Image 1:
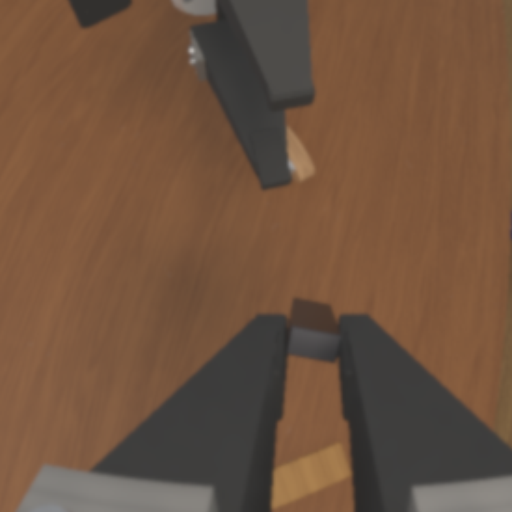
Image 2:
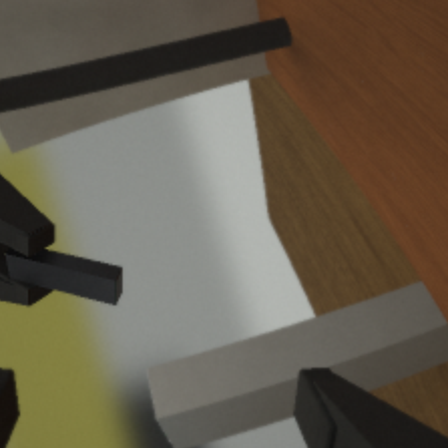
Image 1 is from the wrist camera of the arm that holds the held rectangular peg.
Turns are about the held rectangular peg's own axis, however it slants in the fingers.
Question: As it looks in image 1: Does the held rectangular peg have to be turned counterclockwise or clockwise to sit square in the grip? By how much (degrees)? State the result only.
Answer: counterclockwise, 12 degrees
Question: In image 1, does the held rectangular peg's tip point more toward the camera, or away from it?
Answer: away
